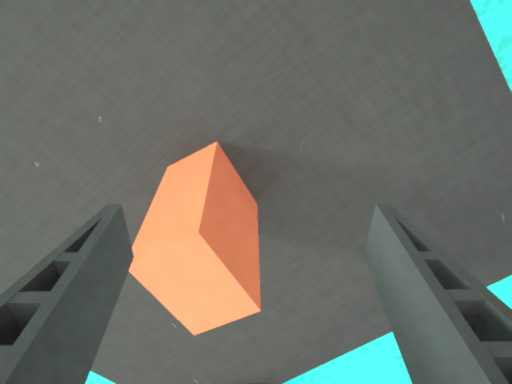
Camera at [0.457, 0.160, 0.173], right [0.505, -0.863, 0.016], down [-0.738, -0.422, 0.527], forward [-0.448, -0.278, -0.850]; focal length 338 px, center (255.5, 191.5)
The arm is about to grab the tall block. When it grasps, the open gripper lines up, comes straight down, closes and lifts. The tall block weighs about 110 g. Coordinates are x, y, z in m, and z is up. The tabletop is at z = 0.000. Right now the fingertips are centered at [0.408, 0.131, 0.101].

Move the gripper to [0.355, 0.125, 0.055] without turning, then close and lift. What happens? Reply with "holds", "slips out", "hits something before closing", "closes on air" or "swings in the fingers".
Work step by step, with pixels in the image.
Open fingertips: [133, 253] and [275, 253]
Their height above the table: 0.055 m
Way in: clear.
The fingers overlap it by 0.024 m from their tips.
Width at the pads: 0.047 m
Once gripped, the pads press on it head-on.
Weight: about 110 g
Center of mass: [206, 227], 0.003 m horizontally from the middle of where it's gripped
The pads can hold that.
Answer: holds

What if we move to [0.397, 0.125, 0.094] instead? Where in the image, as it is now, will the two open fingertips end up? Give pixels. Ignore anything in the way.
[142, 248] and [355, 248]
